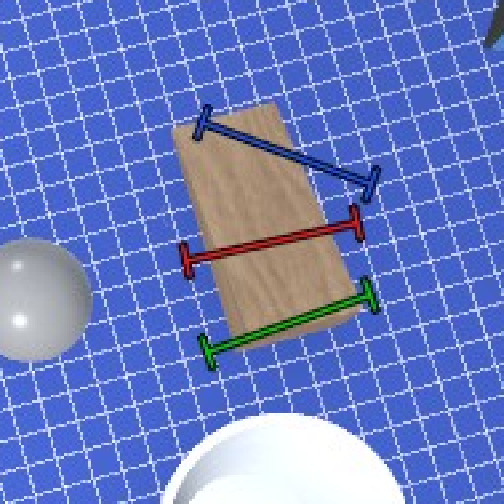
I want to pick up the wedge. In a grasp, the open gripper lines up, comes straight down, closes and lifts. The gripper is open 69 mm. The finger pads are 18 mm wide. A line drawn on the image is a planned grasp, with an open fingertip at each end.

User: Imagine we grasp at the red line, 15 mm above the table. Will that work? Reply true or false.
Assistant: true
